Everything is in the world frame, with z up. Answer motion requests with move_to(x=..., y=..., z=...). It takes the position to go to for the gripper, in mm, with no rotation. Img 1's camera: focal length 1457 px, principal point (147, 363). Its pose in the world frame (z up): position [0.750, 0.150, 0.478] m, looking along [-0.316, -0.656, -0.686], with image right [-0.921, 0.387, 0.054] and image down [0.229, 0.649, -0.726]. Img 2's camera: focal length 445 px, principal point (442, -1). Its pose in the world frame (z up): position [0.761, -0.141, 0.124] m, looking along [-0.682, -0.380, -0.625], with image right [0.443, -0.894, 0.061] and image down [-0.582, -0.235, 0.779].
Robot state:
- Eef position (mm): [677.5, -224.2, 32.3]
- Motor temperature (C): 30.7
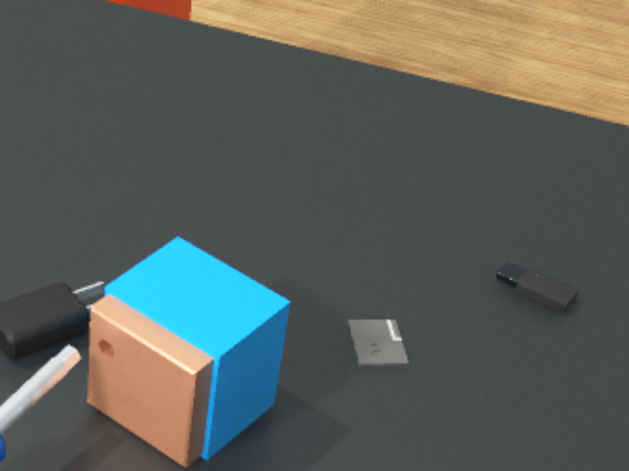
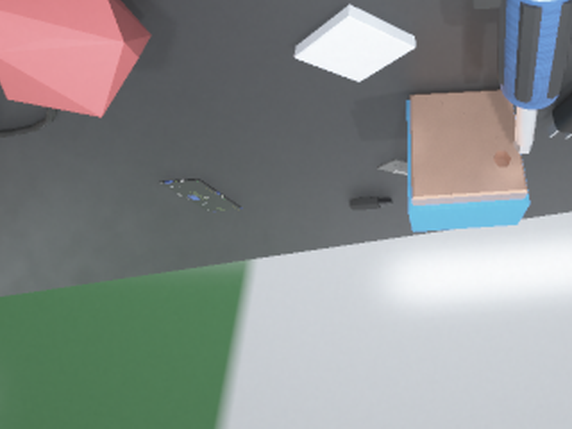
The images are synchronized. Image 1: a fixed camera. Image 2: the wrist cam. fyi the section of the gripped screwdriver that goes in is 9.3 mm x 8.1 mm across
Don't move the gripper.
move_to(x=677.5, y=-224.2, z=32.3)
